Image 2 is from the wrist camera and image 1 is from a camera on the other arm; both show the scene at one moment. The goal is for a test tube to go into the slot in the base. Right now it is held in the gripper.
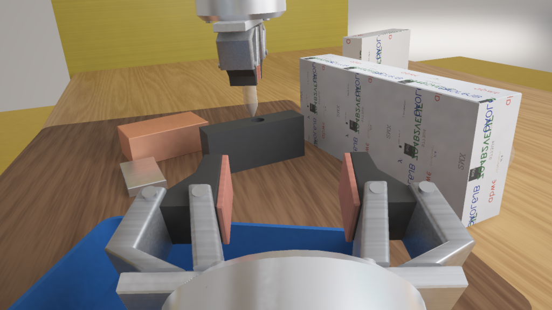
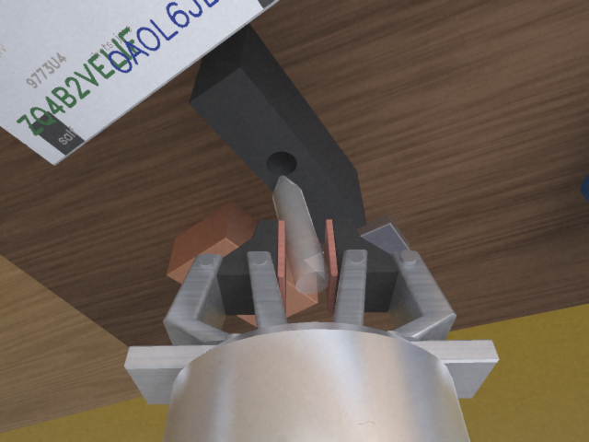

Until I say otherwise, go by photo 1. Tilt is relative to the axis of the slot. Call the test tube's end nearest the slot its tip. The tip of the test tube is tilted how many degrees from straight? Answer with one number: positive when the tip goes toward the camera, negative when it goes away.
-11°
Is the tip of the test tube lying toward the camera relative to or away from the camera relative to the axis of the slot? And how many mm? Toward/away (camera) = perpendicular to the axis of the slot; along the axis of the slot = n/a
away, 0.8 mm
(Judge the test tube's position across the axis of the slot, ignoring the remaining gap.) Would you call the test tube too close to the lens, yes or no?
No
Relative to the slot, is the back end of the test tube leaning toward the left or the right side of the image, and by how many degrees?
Toward the left side, 2 degrees
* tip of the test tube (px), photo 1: [252, 116]
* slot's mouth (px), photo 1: [257, 120]
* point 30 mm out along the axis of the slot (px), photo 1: [255, 85]
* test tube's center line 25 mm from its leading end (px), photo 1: [249, 89]
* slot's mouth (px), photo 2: [281, 164]
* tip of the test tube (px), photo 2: [282, 178]
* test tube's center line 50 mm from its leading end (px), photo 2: [312, 280]
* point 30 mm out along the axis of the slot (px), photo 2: [281, 219]
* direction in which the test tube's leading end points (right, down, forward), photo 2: [-0.21, -0.70, 0.69]
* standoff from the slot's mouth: 3.4 mm
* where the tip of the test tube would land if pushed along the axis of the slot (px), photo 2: [282, 172]
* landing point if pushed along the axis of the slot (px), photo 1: [252, 120]
